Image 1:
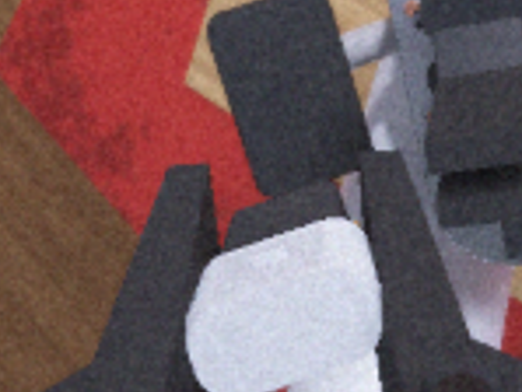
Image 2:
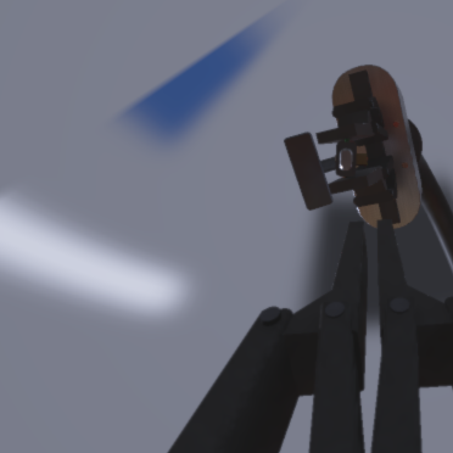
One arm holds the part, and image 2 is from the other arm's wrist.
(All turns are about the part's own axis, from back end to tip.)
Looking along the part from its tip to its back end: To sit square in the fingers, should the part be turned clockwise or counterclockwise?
Counterclockwise

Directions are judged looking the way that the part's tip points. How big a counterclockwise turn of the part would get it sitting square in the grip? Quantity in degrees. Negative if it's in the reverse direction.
-15

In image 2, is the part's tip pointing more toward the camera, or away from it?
Toward
